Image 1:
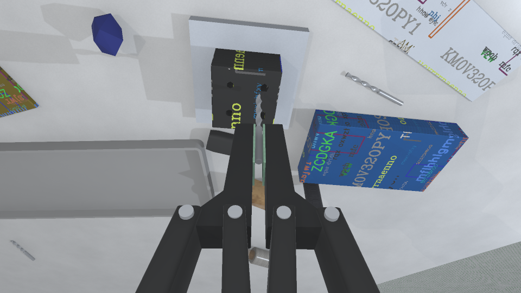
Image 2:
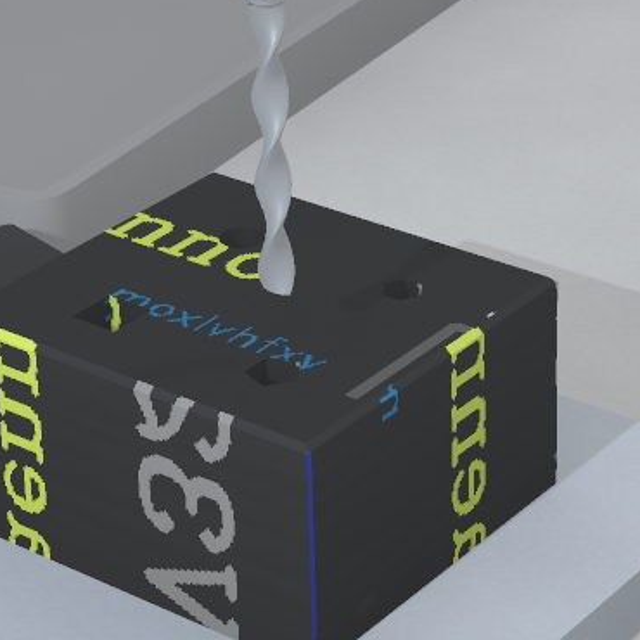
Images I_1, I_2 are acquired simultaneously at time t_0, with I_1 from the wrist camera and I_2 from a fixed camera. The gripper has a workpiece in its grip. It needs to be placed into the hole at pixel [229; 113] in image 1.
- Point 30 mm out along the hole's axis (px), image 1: [224, 146]
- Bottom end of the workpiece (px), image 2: [276, 288]
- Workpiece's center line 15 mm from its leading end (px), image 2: [271, 135]
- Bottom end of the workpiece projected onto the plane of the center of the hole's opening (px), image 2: [279, 353]
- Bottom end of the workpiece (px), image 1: [259, 96]
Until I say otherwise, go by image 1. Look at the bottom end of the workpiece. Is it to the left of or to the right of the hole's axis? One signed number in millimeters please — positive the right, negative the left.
16.3
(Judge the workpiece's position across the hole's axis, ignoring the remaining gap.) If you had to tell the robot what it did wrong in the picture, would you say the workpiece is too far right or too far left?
I'd say it's too far right.
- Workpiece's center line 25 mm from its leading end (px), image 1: [258, 124]
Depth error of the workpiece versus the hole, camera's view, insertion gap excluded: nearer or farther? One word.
nearer
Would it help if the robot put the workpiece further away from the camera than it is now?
Yes
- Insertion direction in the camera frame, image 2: [0.02, 0.93, 0.36]
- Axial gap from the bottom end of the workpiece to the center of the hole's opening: 6.6 mm
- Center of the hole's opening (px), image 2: [242, 237]
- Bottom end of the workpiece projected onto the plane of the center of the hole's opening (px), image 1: [259, 90]
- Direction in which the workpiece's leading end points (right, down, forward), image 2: [0.02, 0.93, 0.36]
